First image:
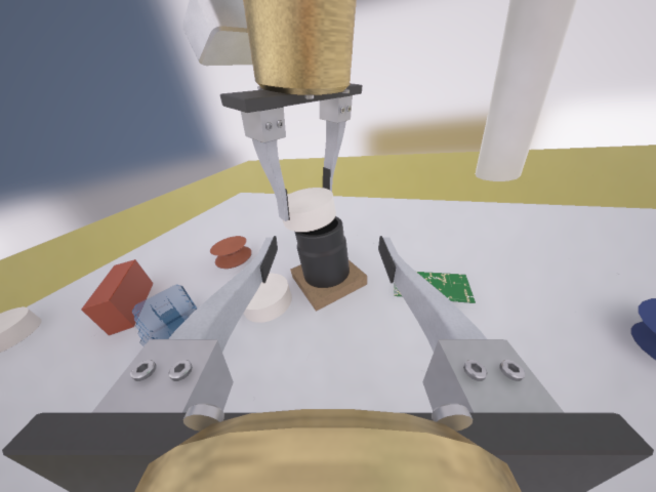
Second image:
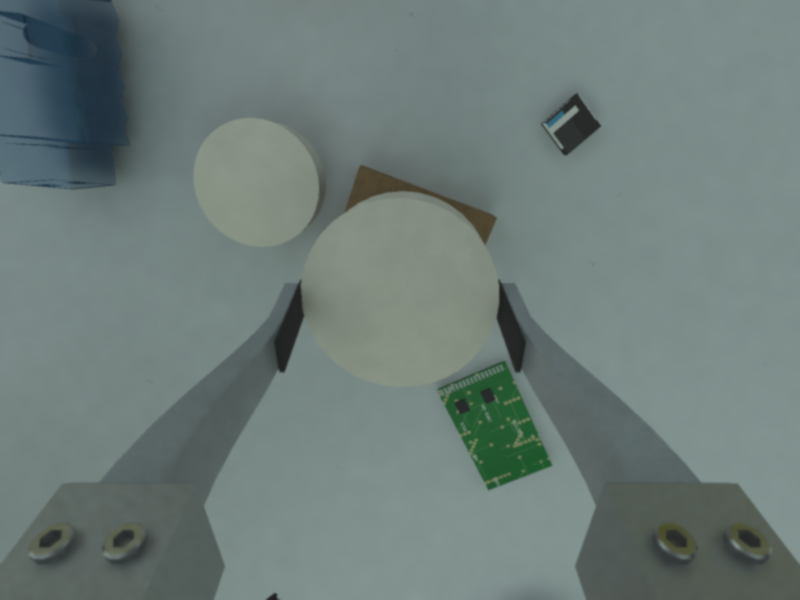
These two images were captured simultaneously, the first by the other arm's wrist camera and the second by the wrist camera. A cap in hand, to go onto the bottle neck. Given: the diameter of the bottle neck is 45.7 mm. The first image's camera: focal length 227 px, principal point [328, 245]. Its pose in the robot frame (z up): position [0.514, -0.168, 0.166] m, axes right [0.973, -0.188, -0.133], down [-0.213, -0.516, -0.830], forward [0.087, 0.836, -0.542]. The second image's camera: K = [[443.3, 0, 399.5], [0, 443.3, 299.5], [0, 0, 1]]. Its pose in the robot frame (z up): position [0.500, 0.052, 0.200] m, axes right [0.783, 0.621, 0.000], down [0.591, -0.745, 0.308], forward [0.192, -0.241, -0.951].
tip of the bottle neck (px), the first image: [318, 224]
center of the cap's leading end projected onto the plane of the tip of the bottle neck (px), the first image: [310, 223]
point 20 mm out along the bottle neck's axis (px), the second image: [406, 324]
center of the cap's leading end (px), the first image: [309, 217]
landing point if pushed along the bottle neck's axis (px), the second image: [402, 273]

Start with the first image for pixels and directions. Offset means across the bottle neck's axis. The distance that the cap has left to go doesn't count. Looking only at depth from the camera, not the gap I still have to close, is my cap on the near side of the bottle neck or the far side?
It's on the far side.

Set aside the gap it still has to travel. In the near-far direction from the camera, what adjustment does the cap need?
Move it nearer the camera.
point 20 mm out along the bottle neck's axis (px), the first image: [314, 204]

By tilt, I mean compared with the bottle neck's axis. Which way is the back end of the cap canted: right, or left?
It's canted left.

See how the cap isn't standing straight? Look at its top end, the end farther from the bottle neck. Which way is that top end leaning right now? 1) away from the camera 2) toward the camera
2
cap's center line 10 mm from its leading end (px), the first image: [307, 207]
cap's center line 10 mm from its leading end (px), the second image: [400, 289]
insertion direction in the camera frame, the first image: [0.13, 0.83, 0.54]
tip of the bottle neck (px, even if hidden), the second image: [405, 301]
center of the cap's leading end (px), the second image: [403, 279]
